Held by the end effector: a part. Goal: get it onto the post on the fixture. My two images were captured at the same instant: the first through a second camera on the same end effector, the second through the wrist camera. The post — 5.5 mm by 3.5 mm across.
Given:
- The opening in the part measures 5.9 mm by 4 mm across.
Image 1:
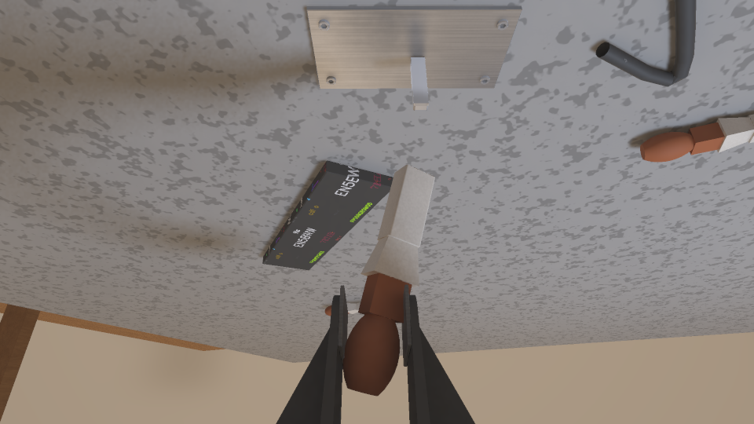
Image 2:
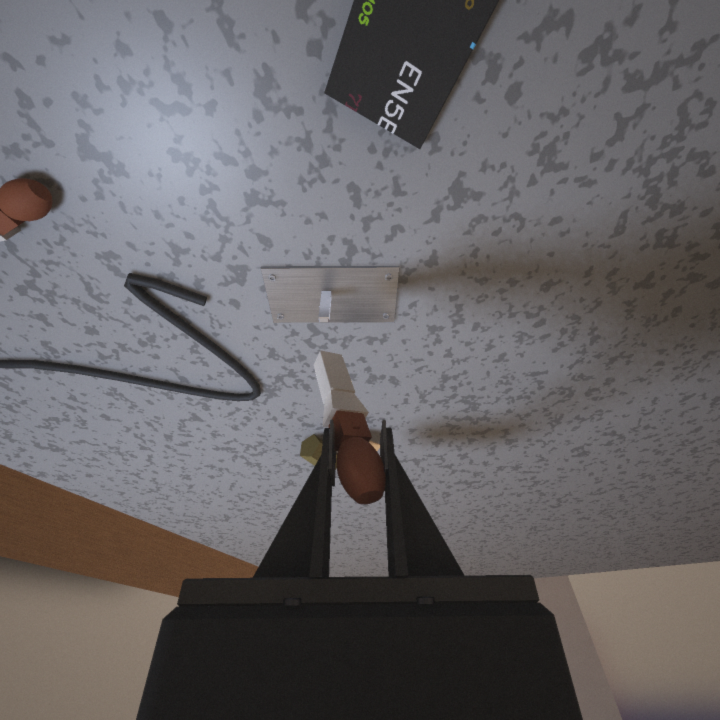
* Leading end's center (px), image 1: (414, 174)
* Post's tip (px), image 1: (420, 108)
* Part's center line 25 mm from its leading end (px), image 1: (398, 244)
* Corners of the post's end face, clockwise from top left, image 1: (414, 104), (428, 104), (427, 111), (413, 111)
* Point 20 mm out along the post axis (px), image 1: (424, 153)
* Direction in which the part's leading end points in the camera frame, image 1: [0.24, -0.91, 0.35]
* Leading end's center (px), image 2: (327, 359)
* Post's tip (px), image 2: (323, 320)
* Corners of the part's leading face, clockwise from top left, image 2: (320, 349), (342, 354), (335, 369), (313, 365)
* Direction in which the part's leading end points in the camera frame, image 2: [-0.26, -0.62, 0.74]
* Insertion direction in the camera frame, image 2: [-0.01, -0.72, 0.70]
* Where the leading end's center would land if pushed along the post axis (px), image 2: (331, 320)
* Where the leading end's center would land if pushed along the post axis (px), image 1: (410, 107)
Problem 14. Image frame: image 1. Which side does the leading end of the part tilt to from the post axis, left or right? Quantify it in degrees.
15° right
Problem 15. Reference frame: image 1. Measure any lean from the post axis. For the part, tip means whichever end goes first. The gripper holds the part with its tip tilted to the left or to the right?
The tip is tilted to the right.
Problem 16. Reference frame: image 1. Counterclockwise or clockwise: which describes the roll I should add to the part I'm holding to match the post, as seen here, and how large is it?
Counterclockwise, 26°.
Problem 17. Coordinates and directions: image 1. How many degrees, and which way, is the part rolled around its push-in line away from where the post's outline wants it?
26° clockwise.
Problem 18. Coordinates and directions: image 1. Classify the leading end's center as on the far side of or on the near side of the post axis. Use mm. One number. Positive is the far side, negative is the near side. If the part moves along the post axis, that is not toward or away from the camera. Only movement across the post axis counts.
-0.6
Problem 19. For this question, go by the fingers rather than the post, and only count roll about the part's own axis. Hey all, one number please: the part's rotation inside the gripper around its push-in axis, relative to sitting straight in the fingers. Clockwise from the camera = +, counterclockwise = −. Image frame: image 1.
25°
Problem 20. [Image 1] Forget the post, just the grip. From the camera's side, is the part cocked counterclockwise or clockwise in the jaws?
clockwise
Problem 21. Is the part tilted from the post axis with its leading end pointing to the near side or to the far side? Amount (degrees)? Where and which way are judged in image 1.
4° to the near side
